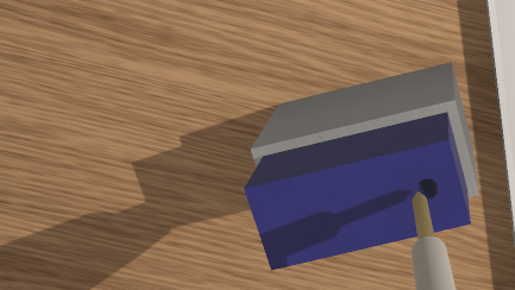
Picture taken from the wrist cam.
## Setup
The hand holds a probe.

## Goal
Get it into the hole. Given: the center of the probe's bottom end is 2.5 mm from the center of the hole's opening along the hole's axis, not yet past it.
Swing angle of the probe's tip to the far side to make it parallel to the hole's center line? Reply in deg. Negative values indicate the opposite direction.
-1
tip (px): (417, 192)
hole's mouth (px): (427, 188)
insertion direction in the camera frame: [-0.02, -0.25, 0.97]
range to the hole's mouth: 23.4 cm
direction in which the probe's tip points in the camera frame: [-0.11, -0.24, 0.96]
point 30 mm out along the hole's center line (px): (426, 235)
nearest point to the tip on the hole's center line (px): (427, 192)
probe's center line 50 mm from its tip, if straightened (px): (413, 280)
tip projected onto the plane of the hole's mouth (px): (418, 188)
